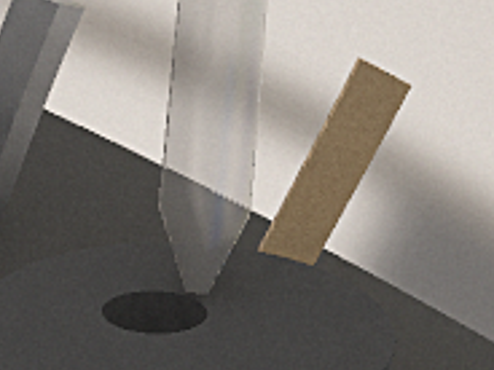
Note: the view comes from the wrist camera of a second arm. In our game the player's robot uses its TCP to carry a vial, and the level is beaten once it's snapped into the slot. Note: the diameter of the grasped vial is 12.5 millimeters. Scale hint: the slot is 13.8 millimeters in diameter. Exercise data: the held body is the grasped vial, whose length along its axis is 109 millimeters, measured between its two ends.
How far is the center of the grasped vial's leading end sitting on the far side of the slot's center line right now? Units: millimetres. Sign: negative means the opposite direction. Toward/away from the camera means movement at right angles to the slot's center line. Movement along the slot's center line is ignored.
+5.6
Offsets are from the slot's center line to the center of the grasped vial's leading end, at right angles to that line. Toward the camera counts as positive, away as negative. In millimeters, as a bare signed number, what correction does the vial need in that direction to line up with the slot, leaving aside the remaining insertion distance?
5.6
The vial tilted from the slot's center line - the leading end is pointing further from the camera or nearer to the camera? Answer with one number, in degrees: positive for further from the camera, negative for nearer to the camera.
-18
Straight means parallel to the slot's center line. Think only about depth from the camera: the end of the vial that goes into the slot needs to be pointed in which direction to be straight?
Away from the camera
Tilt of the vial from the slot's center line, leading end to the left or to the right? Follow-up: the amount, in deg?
Left, 3°
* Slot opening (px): [154, 310]
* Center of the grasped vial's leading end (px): [196, 292]
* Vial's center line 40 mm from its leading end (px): [222, 10]
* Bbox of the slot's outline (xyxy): [101, 290, 207, 333]
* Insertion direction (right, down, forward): [-0.04, 0.91, 0.41]
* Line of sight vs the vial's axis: 86°
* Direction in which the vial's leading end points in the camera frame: [-0.09, 0.99, 0.11]
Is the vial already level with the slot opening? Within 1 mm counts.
Yes
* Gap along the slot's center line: 0.6 mm
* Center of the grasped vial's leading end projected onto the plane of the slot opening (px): [196, 296]
